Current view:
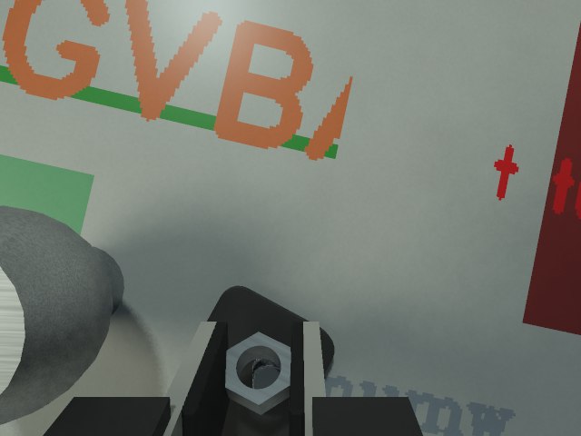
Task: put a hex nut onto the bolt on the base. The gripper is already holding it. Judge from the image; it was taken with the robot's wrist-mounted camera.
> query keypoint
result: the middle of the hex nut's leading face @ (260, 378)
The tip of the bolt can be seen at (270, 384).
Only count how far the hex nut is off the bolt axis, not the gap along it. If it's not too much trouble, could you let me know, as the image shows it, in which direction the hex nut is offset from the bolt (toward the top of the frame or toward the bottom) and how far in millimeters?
Toward the top of the frame, 2.6 mm
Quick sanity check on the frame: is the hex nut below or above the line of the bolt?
Above
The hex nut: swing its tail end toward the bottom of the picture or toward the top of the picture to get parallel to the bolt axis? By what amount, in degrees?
34 degrees down
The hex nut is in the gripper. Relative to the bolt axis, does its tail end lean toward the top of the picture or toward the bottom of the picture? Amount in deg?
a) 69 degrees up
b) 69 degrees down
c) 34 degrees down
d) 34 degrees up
d
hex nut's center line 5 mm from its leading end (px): (259, 370)
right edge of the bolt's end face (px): (288, 383)
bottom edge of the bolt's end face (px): (270, 402)
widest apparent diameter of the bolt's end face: 36 px
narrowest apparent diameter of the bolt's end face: 35 px
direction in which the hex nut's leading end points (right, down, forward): [0.00, 0.58, 0.81]
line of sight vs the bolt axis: 15 degrees
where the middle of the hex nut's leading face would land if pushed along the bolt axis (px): (260, 372)
